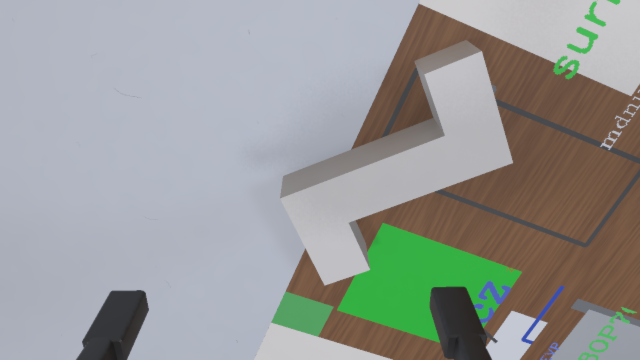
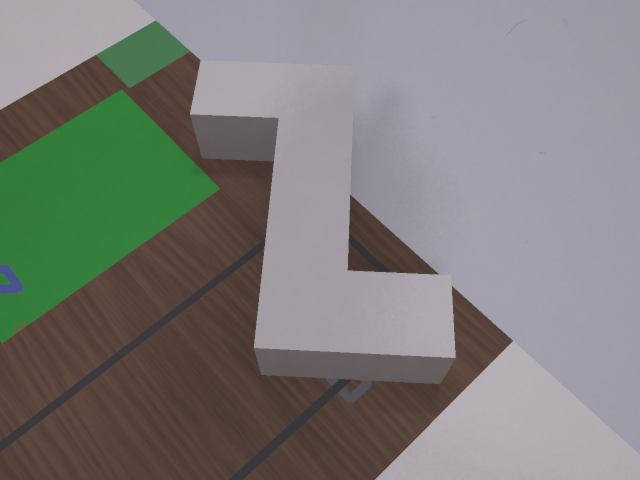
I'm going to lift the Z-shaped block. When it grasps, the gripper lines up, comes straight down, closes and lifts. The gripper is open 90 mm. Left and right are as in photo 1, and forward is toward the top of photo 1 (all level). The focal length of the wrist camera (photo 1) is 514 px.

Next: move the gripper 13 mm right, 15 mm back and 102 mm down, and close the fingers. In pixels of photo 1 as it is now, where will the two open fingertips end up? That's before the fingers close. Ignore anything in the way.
[236, 194] and [412, 192]

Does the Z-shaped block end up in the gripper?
Yes.

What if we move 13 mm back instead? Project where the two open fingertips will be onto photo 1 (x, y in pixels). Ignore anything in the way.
[153, 331] and [426, 328]
